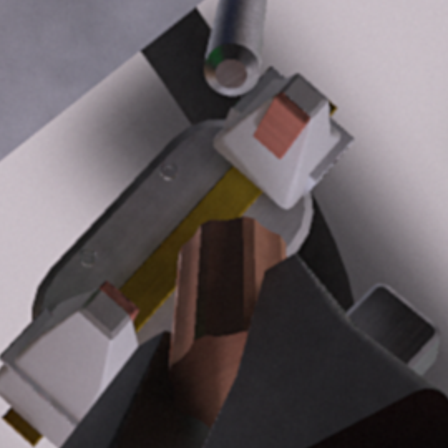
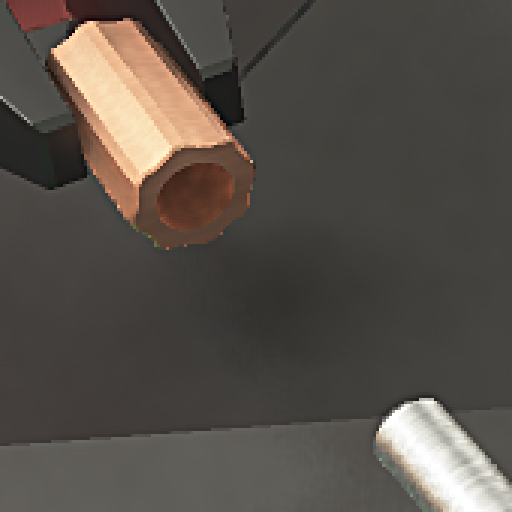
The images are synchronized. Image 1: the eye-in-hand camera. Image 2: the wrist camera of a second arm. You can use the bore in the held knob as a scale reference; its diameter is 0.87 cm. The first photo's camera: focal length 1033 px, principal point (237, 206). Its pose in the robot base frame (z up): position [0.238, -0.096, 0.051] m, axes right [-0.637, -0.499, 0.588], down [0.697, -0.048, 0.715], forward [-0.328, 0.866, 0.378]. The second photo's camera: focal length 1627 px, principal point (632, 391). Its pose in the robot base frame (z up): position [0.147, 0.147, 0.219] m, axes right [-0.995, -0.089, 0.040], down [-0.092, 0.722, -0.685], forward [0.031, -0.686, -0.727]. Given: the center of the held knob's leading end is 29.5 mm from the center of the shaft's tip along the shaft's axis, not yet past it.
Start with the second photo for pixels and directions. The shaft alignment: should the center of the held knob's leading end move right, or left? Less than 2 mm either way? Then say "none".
none
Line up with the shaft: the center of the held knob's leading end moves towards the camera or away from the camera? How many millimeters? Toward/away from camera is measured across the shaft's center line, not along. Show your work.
The second photo: leading end at (195, 196), shaft at (400, 420)
The first photo: leading end at (234, 261), shaft at (231, 74)
Let g be the gap along the axis, d the offset away from the second photo's camera, and s the offset to the right in the second photo
s ≈ -1.0 mm
In the second photo it looks 31.8 mm out along the axis: 0.8 g - 0.6 d = 31.8
In the first photo it looks 23.6 mm out along the axis: 0.39 g - 0.85 d - 0.34 s = 23.6
Solving: g = 29.3 mm, d = -13.9 mm
Answer: Away, 13.9 mm
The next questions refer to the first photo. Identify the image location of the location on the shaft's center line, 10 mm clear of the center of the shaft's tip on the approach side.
(226, 102)
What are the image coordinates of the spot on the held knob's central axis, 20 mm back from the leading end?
(233, 360)
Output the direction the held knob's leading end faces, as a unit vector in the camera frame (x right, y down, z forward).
[0.00, -0.51, 0.86]
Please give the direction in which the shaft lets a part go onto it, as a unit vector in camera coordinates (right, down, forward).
[0.06, -0.50, 0.86]
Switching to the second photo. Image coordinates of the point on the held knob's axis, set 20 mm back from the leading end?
(118, 92)
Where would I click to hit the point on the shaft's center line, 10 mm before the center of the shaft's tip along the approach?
(351, 363)
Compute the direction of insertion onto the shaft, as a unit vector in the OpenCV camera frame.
[0.60, 0.60, -0.53]
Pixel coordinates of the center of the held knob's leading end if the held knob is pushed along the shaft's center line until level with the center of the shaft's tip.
(337, 361)
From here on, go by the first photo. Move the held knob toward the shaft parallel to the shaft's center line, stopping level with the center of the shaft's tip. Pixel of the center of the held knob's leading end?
(245, 156)
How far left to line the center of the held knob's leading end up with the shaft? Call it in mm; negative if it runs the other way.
3.8
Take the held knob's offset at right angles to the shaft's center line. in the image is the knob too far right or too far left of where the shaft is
too far right
